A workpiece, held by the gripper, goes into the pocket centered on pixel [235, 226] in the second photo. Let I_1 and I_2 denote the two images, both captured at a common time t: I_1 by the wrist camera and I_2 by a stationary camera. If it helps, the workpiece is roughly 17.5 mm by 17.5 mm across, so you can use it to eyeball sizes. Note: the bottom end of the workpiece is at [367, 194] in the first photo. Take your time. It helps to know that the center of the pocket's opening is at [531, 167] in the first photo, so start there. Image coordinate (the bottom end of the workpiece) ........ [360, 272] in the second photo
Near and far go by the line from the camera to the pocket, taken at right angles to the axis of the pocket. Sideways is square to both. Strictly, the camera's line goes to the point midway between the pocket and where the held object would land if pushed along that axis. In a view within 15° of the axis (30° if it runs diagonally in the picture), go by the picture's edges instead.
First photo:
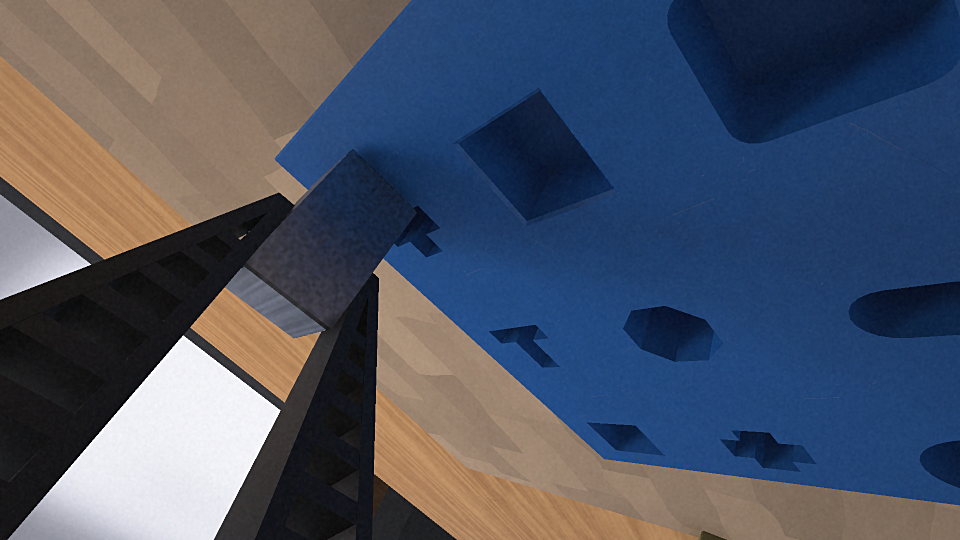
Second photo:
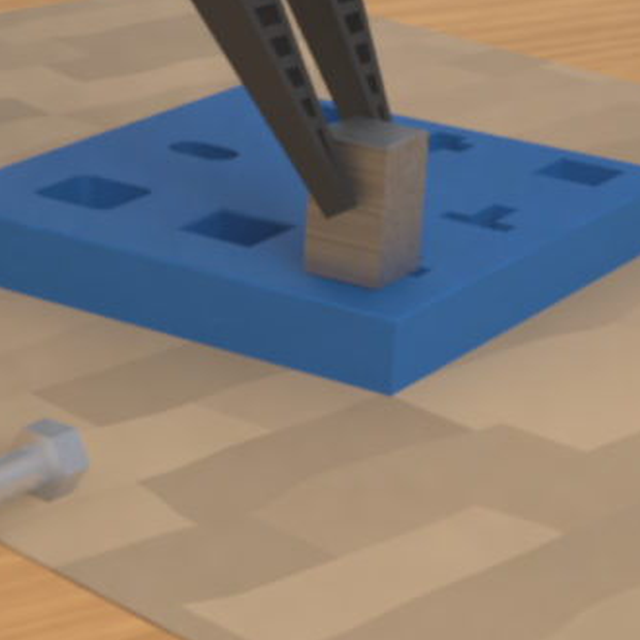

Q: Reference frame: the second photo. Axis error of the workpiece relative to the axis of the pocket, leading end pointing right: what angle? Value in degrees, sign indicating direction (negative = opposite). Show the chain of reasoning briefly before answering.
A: Leading end at [360, 272]
30 mm back along its center line: [370, 134]
If it were straight, that would be at [370, 134]
The difference has a component of 0.0 px right
At about 4.91 px/mm, that's 0.0 / 4.91 = 0.0 mm
Its back end leans asin(0.0 / 30) = 0° that way
=> 0
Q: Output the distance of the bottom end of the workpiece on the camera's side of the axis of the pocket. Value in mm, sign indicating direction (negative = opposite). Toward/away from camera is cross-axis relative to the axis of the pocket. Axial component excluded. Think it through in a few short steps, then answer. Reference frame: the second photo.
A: The second photo: leading end at [360, 272], pocket at [235, 226]
The first photo: leading end at [367, 194], pocket at [531, 167]
Let g be the gap along the axis, d the offset away from the second photo's camera, and s the offset to the right in the second photo
s ≈ 27.3 mm
In the second photo it looks -8.1 mm out along the axis: 0.95 g + 0.3 d - 0.01 s = -8.1
In the first photo it looks -27.4 mm across the axis (right is positive): 1.0 d + 0.07 s = -27.4
Solving: g = 1.0 mm, d = -29.3 mm
=> 29.3
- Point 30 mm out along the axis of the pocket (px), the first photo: [447, 311]
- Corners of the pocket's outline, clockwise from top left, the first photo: [456, 145], [538, 93], [613, 191], [525, 223]
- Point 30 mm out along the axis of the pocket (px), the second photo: [242, 95]
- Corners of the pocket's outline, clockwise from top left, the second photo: [174, 227], [222, 208], [295, 225], [248, 246]
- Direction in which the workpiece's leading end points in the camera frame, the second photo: [-0.03, 0.95, 0.31]
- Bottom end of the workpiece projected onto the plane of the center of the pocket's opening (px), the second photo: [360, 277]
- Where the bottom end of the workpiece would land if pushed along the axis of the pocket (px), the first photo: [369, 190]
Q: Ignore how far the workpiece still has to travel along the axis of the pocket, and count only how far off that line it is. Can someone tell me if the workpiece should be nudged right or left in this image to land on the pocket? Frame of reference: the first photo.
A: It should be nudged right.
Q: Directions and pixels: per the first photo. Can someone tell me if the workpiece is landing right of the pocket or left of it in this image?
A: It's landing left of it.
